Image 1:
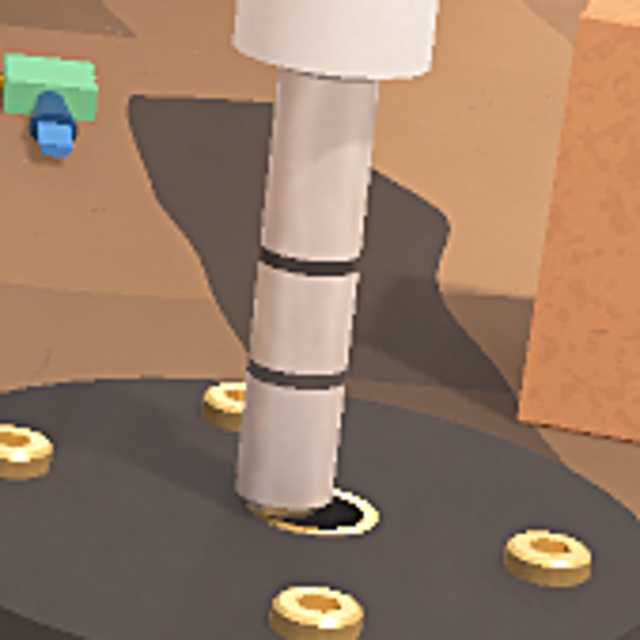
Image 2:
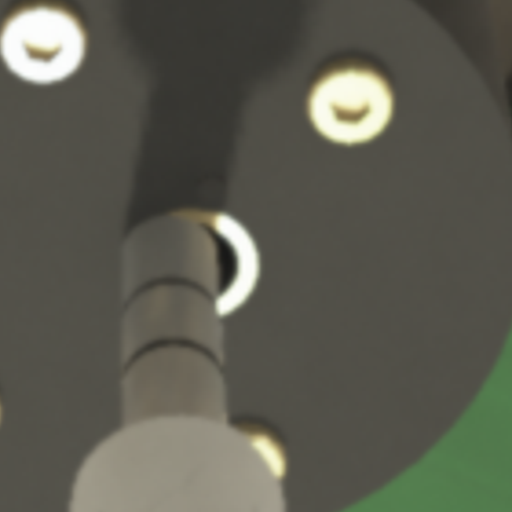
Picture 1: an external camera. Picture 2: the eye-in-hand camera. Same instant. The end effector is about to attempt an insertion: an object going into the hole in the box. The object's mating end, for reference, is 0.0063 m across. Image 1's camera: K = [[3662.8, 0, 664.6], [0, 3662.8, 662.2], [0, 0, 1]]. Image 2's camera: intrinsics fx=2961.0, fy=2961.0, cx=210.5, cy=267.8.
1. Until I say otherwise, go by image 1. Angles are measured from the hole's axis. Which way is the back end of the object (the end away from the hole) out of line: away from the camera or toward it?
Away from the camera
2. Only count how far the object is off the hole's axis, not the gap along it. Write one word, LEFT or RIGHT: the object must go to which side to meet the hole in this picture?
RIGHT
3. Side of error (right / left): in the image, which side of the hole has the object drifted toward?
Left
